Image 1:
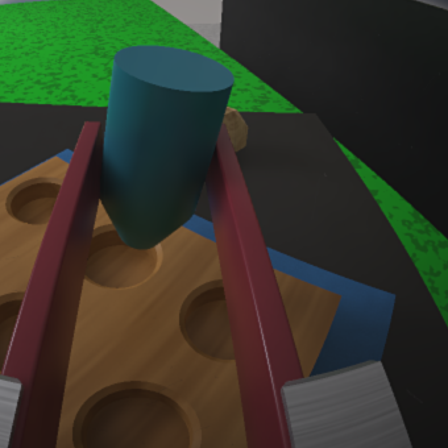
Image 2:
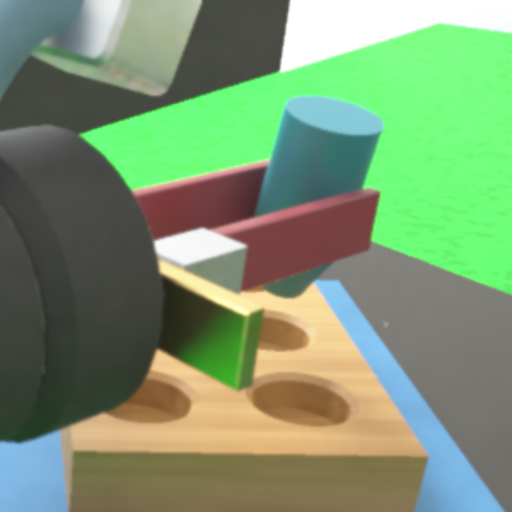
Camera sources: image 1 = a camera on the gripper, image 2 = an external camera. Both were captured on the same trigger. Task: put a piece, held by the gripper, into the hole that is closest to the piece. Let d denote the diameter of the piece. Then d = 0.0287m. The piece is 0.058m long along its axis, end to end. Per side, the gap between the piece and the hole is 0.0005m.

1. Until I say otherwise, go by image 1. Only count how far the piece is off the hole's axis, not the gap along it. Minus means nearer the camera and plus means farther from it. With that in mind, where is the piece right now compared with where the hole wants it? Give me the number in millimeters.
-8.6 mm

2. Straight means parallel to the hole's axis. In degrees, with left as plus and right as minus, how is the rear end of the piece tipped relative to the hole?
-9°

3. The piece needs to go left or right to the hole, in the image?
Left

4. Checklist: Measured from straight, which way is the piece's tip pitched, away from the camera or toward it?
The tip is pitched 2° away from the camera.

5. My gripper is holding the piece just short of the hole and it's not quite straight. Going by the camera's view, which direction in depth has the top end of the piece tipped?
Toward the camera

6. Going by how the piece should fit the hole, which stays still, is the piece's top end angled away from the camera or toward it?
The top end is angled 2 degrees toward the camera.
